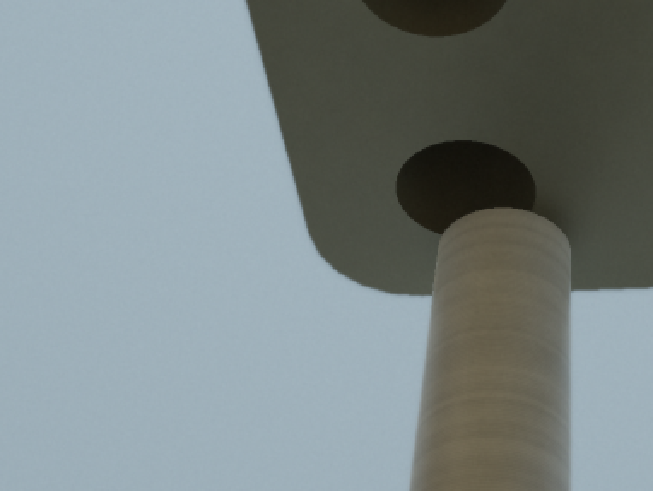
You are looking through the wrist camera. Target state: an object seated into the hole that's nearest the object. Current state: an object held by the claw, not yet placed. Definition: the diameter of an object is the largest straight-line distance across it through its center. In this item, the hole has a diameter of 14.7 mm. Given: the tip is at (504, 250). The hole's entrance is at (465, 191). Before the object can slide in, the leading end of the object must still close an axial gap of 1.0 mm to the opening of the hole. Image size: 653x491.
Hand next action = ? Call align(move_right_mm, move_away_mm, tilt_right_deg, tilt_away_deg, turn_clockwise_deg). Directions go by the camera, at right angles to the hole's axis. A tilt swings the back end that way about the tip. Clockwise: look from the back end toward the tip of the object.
align(-4.6, -7.5, 0, 0, 0)
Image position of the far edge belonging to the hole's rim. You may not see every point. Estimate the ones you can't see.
(462, 238)
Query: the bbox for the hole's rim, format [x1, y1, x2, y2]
[395, 140, 535, 238]
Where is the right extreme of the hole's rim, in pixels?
(535, 196)
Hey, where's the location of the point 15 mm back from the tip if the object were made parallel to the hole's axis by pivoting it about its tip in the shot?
(496, 379)
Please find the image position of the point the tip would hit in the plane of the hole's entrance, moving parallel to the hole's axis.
(505, 242)
